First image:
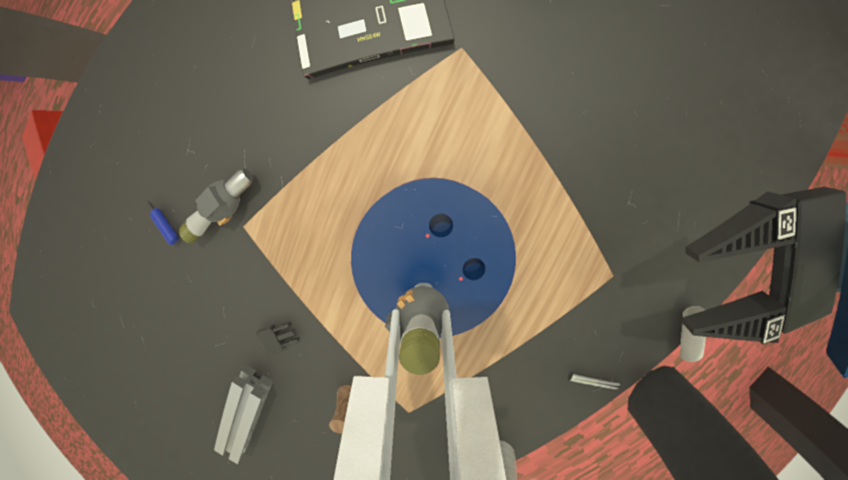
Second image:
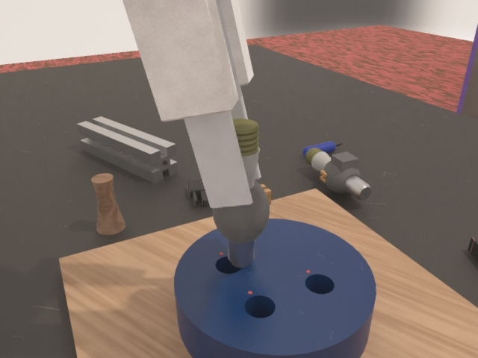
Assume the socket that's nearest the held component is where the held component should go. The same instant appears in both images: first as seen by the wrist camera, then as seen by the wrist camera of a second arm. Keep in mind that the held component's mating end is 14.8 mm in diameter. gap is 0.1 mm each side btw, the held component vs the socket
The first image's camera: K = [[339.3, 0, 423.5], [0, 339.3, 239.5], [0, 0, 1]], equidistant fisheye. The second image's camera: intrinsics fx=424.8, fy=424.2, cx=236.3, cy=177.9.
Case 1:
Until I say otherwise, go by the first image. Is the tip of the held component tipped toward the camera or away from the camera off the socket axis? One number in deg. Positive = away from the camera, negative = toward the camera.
0

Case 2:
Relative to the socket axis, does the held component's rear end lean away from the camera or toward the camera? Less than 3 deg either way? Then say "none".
none
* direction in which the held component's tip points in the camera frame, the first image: [0.02, -0.22, 0.98]
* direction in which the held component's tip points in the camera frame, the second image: [0.01, 0.89, 0.46]
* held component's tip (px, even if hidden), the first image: (423, 291)

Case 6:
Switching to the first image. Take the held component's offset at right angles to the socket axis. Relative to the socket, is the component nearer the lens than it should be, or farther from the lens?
Nearer

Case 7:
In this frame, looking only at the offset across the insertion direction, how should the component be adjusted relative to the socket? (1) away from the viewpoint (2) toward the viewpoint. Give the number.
1
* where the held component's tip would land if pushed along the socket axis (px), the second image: (241, 261)
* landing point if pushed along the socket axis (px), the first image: (423, 291)
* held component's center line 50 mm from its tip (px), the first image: (421, 327)

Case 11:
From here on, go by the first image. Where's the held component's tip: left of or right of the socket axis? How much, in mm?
left, 3.8 mm
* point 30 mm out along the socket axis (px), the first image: (430, 320)
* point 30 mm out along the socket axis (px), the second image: (227, 219)
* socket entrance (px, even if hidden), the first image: (429, 300)
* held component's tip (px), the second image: (241, 261)

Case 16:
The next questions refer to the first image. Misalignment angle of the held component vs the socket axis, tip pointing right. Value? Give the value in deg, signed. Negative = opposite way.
1
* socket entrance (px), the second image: (229, 264)

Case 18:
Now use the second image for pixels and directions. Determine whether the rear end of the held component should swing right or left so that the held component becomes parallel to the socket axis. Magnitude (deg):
0 deg
